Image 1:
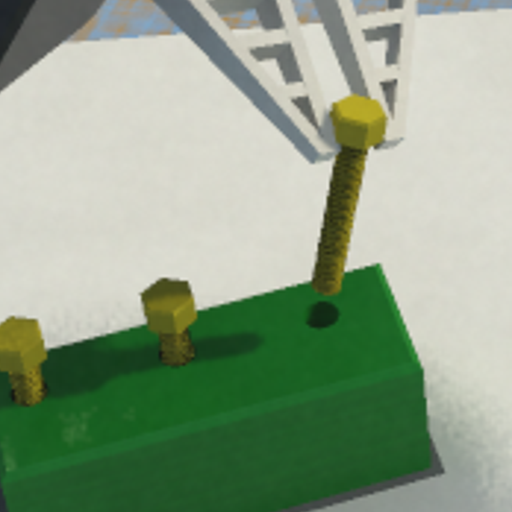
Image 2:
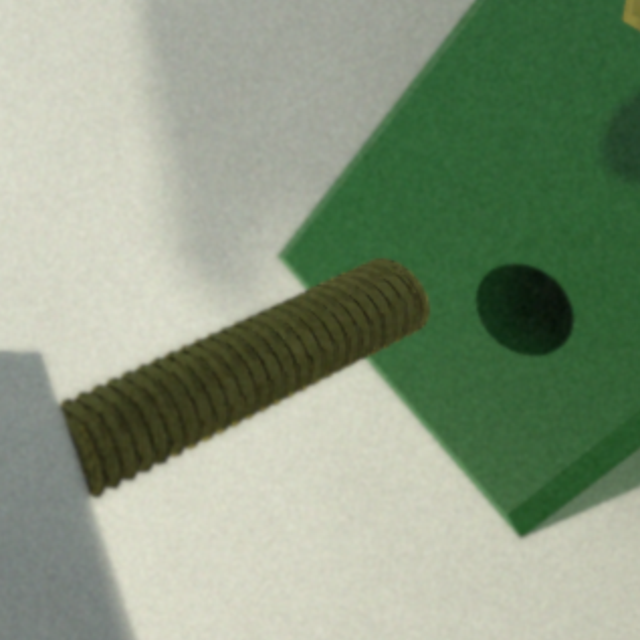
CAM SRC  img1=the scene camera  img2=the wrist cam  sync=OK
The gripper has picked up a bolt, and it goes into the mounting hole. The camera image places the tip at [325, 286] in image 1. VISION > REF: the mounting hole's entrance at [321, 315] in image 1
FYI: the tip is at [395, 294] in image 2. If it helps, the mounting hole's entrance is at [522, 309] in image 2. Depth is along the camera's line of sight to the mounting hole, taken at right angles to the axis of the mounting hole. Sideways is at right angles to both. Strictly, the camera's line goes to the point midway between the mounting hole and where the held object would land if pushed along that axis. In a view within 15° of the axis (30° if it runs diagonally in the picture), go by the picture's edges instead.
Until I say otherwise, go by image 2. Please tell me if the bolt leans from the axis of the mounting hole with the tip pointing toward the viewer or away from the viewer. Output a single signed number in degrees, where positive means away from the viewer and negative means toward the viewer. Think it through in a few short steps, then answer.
Tip at [395, 294]
20 mm back along its center line: [194, 392]
If it were straight, that would be at [209, 320]
The difference has a component of 39.0 px away from the viewer
At about 11.18 px/mm, that's 39.0 / 11.18 = 3.5 mm
Its back end leans asin(3.5 / 20) = 10° that way, so its tip points toward the viewer
So: -10

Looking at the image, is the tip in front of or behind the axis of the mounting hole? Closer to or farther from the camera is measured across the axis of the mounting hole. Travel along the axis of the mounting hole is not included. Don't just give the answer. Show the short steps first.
Image 2: tip at [395, 294], mounting hole at [522, 309]
Image 1: tip at [325, 286], mounting hole at [321, 315]
Let g be the gap along the axis, d the offset away from image 2's camera, and s the offset downward in image 2
s ≈ -2.5 mm
In image 2 it looks 7.6 mm out along the axis: 0.46 g + 0.89 d + 0.03 s = 7.6
In image 1 it looks 5.4 mm out along the axis: 0.67 g - 0.27 d + 0.69 s = 5.4
Solving: g = 11.7 mm, d = 2.6 mm
So: Behind

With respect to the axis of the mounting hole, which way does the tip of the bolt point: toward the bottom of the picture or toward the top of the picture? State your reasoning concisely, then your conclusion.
Tip at [395, 294]
20 mm back along its center line: [194, 392]
If it were straight, that would be at [209, 320]
The difference has a component of 69.5 px toward the bottom of the picture
At about 16.35 px/mm, that's 69.5 / 16.35 = 4.3 mm
Its back end leans asin(4.3 / 20) = 12° that way, so its tip points toward the top of the picture
So: Up

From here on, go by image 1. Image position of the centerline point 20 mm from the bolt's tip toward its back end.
[341, 205]

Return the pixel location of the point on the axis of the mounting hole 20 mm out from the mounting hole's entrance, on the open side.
[312, 246]

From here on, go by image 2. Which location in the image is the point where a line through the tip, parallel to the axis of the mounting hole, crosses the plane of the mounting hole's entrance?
[479, 282]

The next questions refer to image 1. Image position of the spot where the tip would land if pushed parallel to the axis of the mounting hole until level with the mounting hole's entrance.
[330, 326]
